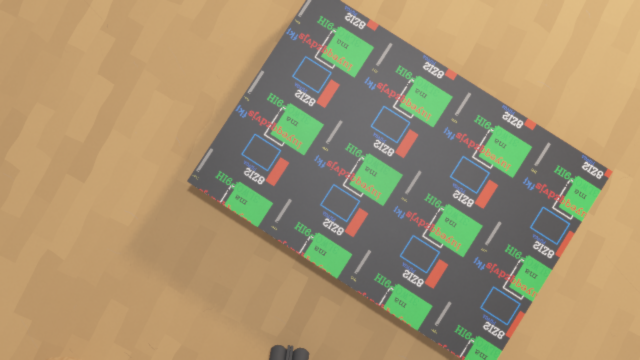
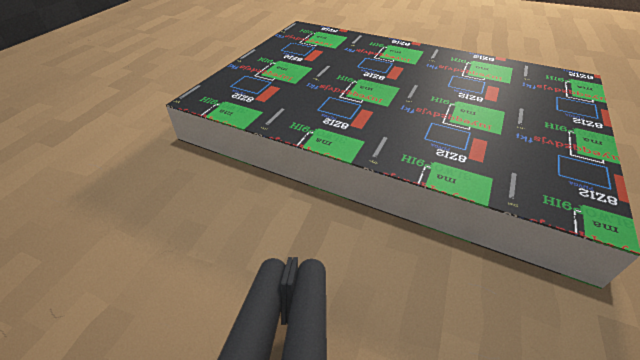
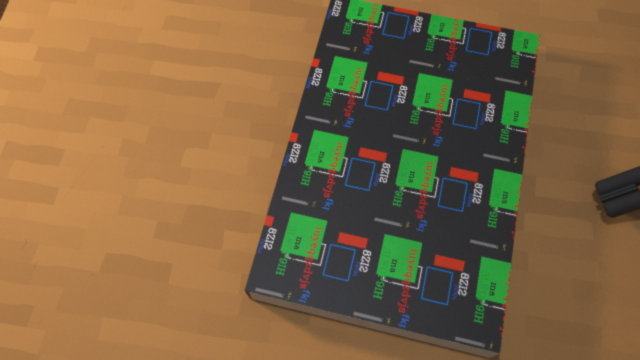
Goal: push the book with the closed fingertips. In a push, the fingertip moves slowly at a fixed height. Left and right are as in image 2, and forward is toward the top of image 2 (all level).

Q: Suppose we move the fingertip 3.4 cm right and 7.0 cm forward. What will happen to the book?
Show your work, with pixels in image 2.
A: The push goes from (293, 274) to (370, 146).
In image 2, it goes mostly up.
The center of mass is at (393, 106).
The push's line passes through the center of mass.
Pushing up, through the center of mass, slides it with almost no turn.
Answer: It slides along with almost no turn.

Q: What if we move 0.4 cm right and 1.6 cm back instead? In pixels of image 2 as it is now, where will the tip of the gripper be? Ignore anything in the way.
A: (301, 321)

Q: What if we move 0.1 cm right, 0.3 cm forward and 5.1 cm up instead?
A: (286, 152)
